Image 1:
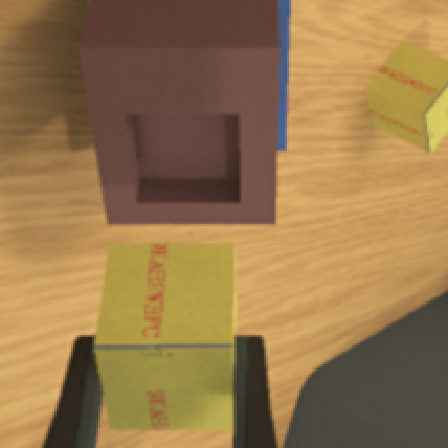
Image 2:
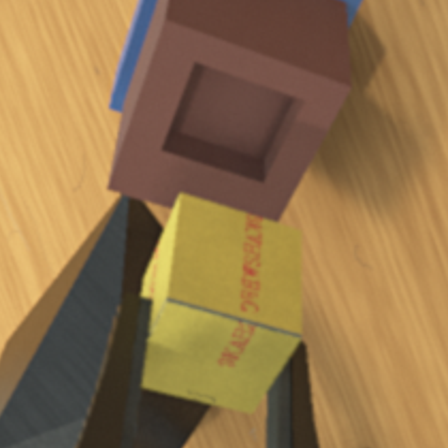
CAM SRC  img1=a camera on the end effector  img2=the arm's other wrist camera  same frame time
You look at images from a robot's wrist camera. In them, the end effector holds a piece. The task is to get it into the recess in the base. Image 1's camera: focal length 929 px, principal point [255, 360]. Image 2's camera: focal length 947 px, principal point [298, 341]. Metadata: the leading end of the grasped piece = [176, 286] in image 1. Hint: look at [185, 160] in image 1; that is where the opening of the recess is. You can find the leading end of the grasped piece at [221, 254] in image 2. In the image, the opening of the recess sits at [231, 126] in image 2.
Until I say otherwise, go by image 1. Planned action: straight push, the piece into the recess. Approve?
Yes. It's lined up and straight, so slide it straight in.

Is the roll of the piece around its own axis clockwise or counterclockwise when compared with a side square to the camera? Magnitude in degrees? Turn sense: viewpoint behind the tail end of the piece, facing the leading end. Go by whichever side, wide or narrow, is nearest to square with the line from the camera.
7° counterclockwise
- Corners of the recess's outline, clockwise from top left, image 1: [125, 114], [239, 114], [241, 203], [136, 203]
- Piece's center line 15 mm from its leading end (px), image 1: [170, 362]
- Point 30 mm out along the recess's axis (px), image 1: [175, 285]
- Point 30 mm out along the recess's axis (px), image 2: [221, 253]
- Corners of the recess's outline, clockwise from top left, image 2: [194, 61], [305, 100], [263, 183], [160, 150]
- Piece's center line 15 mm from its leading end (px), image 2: [214, 332]
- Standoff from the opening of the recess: 30.2 mm
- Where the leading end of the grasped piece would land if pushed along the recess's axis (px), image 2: [230, 126]
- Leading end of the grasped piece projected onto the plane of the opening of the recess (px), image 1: [185, 160]
